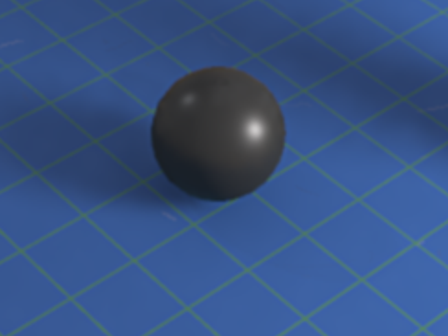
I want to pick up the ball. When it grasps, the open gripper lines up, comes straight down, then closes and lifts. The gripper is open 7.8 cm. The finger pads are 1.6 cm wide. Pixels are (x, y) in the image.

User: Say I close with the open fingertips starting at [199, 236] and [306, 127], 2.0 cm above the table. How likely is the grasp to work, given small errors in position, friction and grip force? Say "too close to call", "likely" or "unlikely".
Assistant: too close to call
